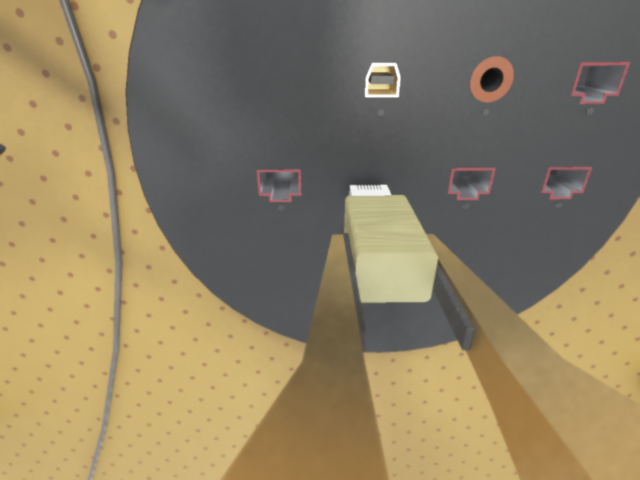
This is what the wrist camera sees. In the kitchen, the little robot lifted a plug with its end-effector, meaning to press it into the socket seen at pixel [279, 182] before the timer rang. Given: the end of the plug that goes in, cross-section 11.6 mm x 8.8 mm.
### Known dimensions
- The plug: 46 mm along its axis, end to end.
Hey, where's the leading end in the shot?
(367, 194)
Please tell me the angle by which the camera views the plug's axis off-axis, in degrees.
24
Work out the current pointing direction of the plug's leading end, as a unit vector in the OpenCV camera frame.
[-0.02, -0.49, 0.87]
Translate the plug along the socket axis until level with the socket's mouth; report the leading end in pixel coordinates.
(366, 191)
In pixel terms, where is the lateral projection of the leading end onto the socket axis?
(278, 185)
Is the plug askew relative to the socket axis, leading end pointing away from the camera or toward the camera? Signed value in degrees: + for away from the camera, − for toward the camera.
0
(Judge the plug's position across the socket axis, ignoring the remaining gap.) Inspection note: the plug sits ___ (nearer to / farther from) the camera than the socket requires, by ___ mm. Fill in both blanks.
Farther from, 5.0 mm
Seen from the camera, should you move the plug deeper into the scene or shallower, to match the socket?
Shallower
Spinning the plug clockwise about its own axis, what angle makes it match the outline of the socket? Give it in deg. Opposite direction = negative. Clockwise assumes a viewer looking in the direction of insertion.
0
